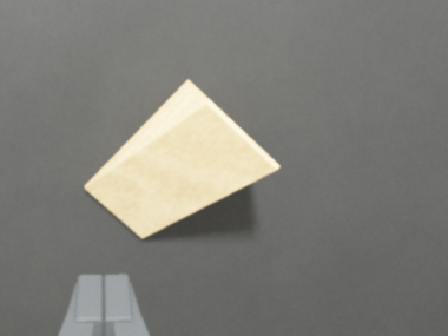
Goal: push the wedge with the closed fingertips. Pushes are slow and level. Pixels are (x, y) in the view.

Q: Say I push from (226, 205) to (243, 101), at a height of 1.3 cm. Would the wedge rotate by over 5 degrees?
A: Yes.
